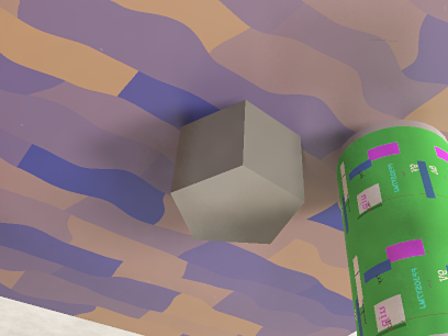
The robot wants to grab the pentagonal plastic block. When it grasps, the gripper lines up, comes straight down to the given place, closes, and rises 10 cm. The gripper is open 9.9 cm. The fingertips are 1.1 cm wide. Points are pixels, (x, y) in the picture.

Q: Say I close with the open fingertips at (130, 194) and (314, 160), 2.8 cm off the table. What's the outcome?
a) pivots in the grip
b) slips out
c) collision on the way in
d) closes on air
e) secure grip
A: e
